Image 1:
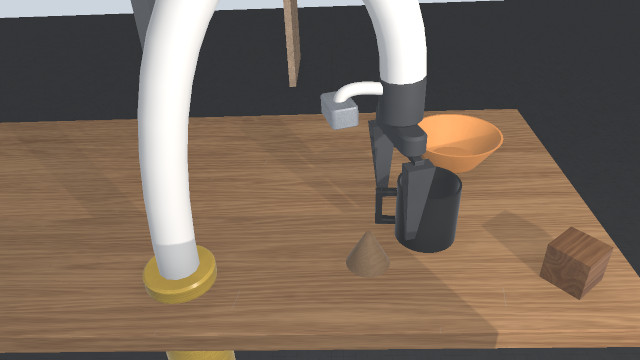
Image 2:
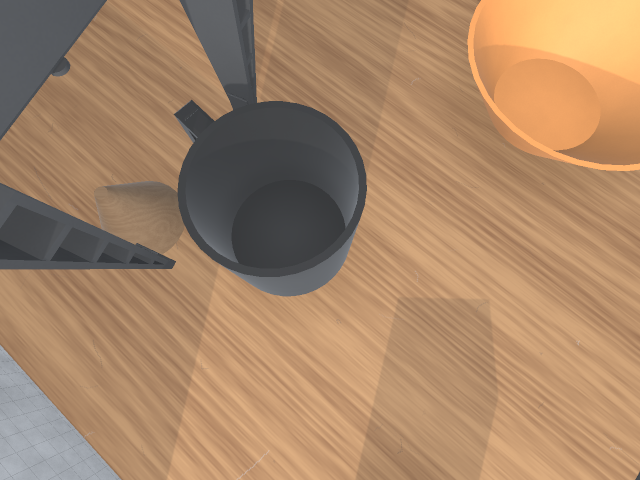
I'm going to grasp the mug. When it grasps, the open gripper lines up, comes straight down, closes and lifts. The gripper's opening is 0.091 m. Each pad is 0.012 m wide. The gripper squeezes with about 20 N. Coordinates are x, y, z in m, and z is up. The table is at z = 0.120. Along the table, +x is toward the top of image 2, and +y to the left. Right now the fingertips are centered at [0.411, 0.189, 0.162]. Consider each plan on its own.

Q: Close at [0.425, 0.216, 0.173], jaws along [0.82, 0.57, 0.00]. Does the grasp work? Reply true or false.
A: false

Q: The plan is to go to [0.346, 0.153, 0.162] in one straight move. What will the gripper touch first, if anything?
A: The mug

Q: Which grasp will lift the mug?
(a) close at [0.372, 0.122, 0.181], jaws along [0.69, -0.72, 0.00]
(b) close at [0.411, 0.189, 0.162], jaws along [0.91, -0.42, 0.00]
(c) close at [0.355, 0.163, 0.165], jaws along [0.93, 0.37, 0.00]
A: (b)

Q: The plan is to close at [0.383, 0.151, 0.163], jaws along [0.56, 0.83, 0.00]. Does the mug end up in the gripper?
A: Yes

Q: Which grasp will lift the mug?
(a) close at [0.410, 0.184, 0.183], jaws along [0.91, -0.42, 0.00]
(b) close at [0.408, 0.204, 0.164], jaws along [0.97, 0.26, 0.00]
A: (a)

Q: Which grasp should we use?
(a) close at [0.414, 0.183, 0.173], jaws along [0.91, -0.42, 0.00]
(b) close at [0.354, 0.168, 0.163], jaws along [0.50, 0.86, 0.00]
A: (a)

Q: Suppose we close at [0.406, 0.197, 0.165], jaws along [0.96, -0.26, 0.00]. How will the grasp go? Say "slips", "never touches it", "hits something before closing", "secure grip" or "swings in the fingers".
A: secure grip

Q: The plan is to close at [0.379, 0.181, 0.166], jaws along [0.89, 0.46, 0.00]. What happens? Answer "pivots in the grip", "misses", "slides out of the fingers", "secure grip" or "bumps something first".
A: slides out of the fingers

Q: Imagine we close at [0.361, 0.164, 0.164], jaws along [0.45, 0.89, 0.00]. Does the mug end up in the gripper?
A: No.
